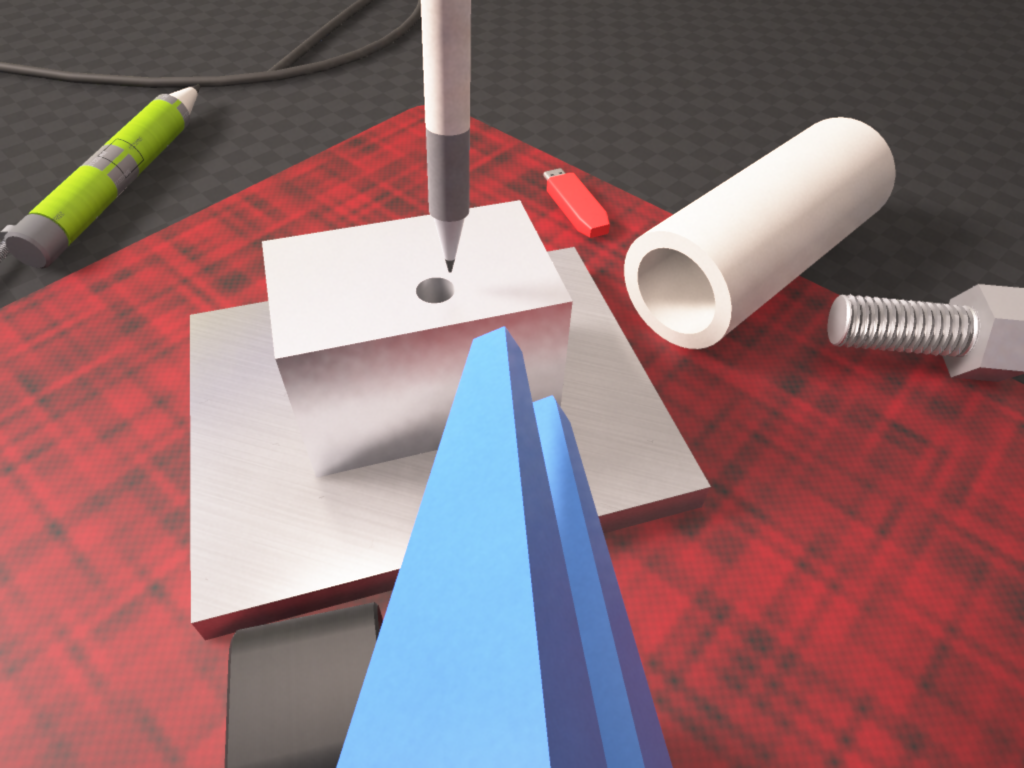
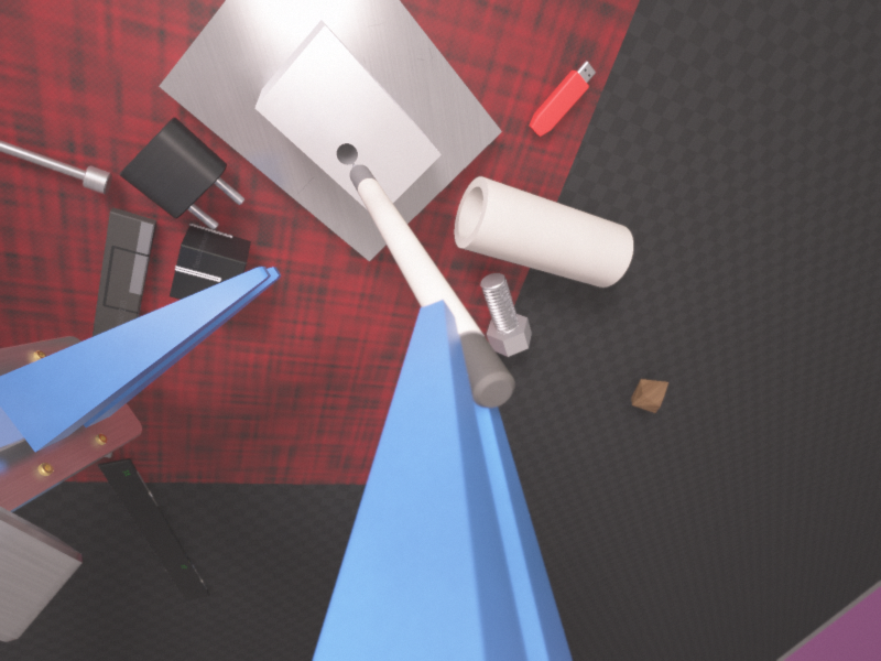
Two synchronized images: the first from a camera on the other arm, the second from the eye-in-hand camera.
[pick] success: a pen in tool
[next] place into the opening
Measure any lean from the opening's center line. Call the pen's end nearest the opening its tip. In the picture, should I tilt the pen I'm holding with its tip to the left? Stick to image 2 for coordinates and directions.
No
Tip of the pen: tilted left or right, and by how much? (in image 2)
Left by 5.1°
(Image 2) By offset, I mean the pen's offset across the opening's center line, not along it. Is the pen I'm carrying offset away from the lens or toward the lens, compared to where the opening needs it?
It's offset away from the lens.
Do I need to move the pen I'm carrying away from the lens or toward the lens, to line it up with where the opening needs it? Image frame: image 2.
I need to move it toward the lens.
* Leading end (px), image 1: x=450, y=271
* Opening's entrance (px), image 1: x=435, y=290
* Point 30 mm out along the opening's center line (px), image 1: x=425, y=171
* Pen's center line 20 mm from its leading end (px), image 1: x=448, y=188
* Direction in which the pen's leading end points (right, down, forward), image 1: [-0.05, 0.72, 0.70]
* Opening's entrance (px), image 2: x=347, y=154
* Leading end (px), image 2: x=353, y=164
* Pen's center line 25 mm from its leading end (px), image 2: x=365, y=183
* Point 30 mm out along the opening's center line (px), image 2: x=353, y=176
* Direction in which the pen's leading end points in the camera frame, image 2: [-0.31, -0.54, 0.78]
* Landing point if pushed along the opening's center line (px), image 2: x=352, y=161
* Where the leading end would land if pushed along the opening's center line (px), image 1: x=451, y=288
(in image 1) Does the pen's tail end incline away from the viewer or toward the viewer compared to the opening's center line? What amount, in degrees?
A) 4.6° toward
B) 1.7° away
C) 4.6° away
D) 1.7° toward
C
